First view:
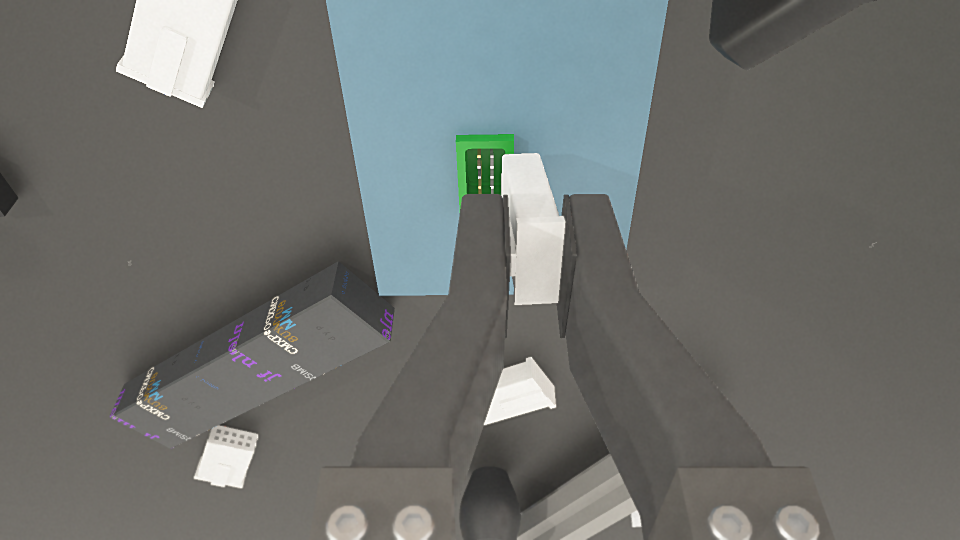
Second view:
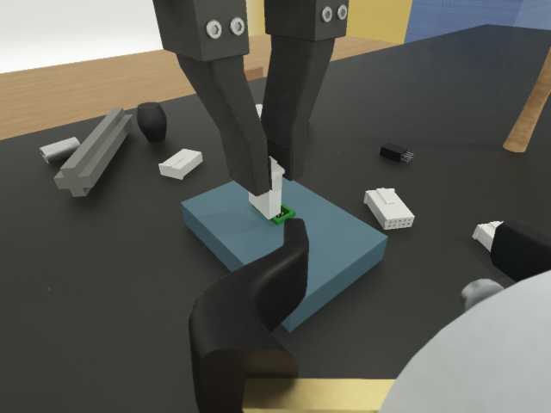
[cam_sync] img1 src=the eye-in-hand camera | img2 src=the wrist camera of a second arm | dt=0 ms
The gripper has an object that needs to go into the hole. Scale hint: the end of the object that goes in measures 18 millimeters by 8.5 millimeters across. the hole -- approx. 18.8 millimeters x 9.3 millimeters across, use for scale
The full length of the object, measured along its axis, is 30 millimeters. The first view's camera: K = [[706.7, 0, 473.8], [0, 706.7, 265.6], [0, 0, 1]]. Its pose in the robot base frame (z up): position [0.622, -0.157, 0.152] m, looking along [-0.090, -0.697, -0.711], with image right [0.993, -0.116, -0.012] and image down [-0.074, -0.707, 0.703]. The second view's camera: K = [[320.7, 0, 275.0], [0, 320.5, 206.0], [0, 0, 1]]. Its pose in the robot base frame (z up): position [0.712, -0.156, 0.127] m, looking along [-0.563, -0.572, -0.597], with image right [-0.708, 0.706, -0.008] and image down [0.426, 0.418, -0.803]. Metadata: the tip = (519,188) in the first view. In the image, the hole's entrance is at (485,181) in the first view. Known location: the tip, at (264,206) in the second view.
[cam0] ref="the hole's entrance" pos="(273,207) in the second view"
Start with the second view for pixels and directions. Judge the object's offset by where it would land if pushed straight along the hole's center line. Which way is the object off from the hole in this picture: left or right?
left
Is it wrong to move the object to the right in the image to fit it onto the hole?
No
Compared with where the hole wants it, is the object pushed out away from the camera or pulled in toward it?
Pulled in
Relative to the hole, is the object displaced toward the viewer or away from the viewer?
Toward the viewer
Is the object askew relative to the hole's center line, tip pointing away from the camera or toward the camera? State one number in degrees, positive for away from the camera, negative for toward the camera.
9.9
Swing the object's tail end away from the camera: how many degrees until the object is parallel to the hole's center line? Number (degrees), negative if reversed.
9.9
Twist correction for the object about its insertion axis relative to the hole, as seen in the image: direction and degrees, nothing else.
counterclockwise 1.5°
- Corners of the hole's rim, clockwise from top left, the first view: (464,148), (505,148), (505,211), (467,211)
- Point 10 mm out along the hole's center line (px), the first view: (485,208)
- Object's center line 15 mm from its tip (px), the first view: (528,223)
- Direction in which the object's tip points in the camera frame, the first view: [-0.07, -0.59, 0.81]
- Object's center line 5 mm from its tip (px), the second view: (264,200)
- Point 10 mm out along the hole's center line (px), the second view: (273,192)
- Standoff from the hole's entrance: 5 mm
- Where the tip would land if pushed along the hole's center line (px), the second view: (264,214)
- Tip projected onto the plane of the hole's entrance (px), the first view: (519,174)
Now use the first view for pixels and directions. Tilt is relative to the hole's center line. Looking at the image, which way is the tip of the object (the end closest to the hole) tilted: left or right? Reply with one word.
left
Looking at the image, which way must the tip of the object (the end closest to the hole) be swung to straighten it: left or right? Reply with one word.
right
